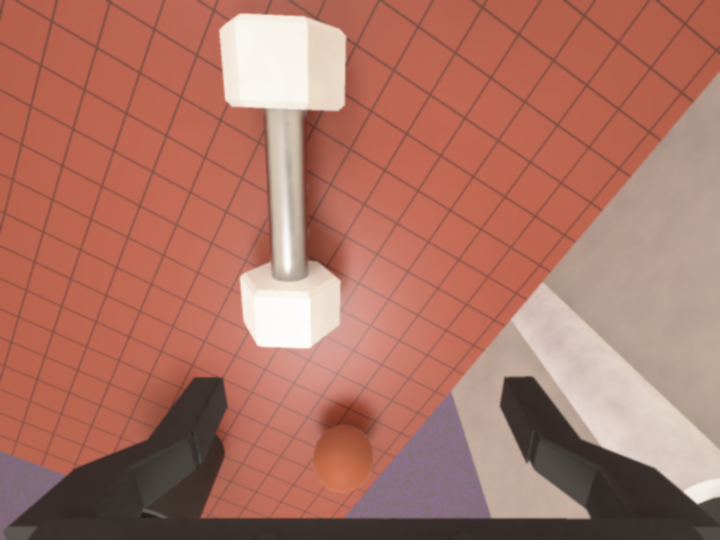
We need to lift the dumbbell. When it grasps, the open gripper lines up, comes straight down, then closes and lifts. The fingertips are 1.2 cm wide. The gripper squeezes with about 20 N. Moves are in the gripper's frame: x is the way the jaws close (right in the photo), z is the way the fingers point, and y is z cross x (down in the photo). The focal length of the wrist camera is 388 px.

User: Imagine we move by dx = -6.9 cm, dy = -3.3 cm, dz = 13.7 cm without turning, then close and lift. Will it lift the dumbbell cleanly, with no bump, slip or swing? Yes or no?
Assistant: Yes

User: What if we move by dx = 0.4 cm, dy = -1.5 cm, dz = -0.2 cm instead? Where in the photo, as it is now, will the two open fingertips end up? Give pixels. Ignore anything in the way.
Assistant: [230, 356] and [523, 355]

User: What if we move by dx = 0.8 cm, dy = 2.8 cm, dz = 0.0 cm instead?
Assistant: [261, 457] and [515, 457]

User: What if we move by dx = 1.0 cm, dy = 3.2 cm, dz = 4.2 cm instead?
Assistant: [287, 386] and [482, 385]
